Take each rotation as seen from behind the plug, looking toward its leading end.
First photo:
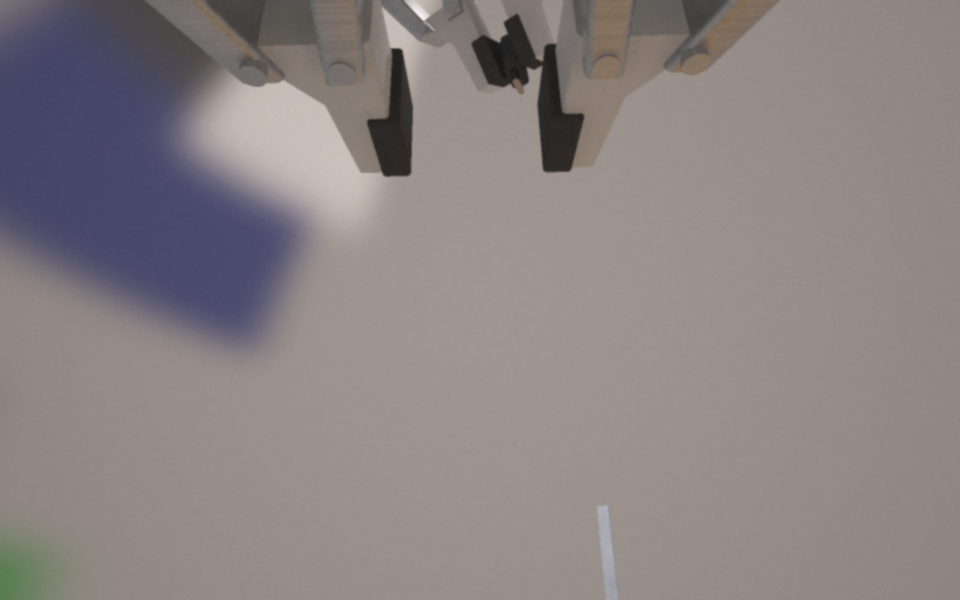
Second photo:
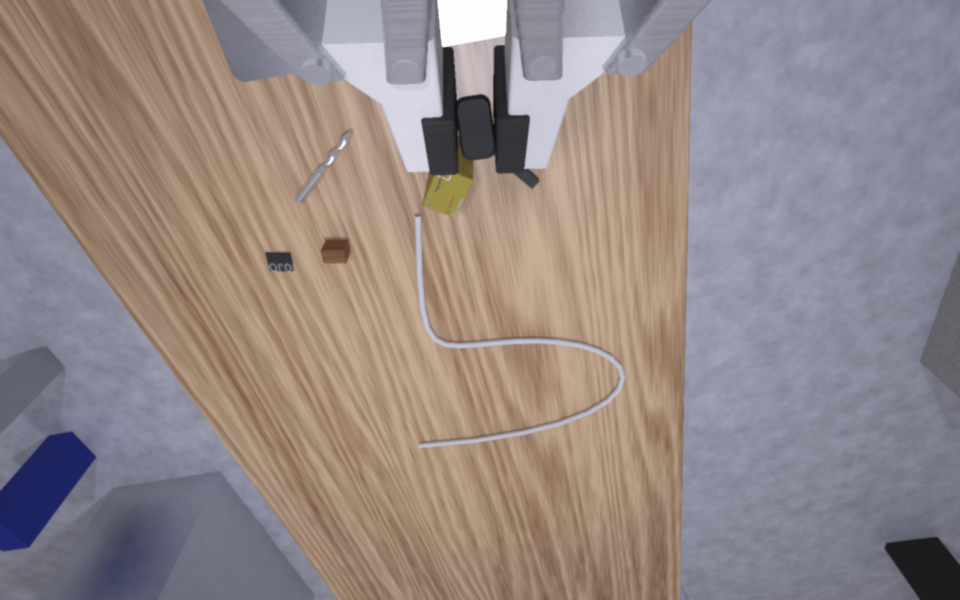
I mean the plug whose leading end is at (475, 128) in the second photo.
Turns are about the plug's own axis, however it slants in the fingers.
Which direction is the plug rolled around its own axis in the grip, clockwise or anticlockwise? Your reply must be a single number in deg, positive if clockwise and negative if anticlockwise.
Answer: -6.5

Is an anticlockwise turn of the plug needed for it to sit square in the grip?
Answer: no
